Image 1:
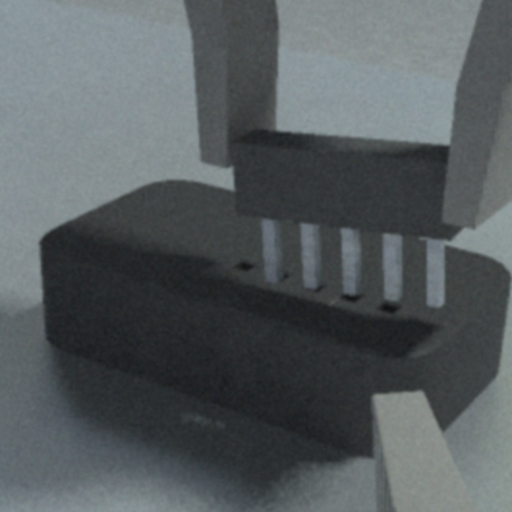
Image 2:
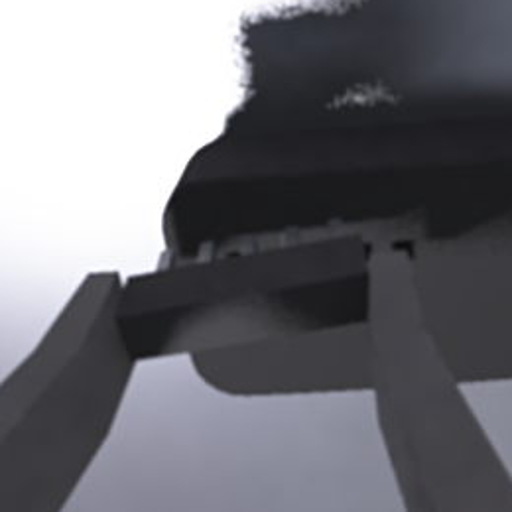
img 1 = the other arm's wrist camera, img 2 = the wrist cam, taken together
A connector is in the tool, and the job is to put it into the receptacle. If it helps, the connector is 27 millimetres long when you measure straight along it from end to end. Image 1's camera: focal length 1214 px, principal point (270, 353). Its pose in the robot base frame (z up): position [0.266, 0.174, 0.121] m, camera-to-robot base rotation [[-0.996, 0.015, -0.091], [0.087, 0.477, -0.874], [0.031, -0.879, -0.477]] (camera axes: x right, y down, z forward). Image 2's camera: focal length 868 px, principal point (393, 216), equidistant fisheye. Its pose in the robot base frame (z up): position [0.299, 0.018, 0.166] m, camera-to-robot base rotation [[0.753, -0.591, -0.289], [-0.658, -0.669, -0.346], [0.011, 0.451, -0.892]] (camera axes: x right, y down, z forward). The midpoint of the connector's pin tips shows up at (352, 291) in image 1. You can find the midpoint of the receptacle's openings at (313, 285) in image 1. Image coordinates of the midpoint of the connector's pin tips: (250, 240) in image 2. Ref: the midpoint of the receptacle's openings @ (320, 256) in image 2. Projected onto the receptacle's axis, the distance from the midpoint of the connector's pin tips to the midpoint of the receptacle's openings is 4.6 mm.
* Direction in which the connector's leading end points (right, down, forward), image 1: [0.06, 0.90, 0.43]
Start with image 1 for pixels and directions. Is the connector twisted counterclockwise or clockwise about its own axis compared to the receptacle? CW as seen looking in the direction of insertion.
Counterclockwise
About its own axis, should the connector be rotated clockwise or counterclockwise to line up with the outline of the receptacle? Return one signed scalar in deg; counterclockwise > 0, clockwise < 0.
-3.9
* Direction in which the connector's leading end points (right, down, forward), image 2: [-0.11, -0.43, 0.89]
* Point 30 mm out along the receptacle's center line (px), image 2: (308, 346)
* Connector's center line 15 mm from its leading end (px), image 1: (349, 213)
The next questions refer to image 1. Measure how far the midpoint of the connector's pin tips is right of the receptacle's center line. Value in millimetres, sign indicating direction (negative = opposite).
7.4
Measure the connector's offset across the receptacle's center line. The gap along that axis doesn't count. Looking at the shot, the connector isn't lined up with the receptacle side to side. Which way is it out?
Right
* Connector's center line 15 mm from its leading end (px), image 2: (247, 280)
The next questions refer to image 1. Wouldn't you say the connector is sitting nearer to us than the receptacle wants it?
Yes
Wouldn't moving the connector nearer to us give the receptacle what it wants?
No
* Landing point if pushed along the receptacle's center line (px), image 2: (253, 228)
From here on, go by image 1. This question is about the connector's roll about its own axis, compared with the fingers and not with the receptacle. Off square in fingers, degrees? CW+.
-3.9°
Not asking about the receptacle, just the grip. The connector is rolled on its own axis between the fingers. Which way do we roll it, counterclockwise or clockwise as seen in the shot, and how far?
Clockwise, 3.9°
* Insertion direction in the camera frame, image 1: [-0.03, 0.88, 0.48]
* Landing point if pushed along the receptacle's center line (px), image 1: (350, 314)
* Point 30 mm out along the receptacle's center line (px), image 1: (321, 134)
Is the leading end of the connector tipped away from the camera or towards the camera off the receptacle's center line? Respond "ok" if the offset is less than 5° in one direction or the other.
ok
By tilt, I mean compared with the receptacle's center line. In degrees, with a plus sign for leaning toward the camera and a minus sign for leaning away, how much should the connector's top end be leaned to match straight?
+2.3°
